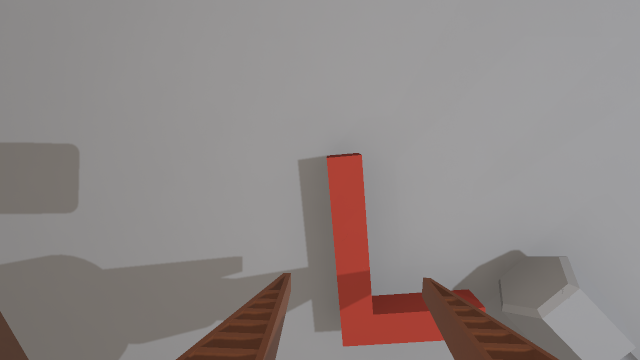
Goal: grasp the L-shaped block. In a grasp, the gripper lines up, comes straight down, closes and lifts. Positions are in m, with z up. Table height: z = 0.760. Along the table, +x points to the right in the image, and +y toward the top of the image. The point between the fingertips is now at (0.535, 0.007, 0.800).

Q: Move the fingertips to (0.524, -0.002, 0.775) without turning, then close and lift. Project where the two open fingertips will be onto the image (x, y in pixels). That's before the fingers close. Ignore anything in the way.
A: (277, 276) and (389, 280)

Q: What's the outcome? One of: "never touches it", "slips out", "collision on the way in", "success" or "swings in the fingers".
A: success
